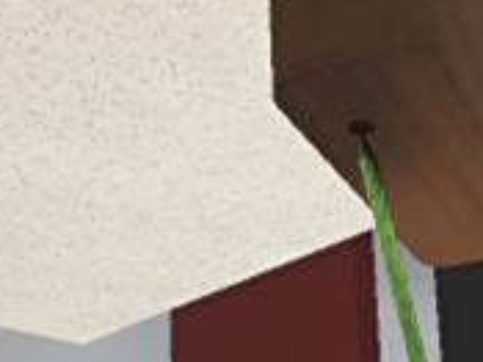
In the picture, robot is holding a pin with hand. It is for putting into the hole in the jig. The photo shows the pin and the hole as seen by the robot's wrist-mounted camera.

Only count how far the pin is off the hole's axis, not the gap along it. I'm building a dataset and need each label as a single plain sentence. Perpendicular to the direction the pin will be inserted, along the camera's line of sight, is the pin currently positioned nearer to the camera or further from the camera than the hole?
It is positioned further from the camera.
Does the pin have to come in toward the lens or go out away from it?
in
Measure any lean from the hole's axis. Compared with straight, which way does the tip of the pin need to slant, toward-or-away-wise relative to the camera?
Away from the camera
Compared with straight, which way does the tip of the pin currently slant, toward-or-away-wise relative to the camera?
Toward the camera
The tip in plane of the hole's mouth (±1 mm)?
yes
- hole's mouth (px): [361, 127]
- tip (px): [361, 134]
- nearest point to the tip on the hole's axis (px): [361, 130]
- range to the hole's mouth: 12.1 cm
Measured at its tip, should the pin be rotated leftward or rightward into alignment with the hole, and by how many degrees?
Rightward, 10°
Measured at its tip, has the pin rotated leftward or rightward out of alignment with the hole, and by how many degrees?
Leftward, 10°
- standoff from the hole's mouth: 0.4 mm
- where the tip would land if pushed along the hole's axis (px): [361, 132]
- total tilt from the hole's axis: 13°
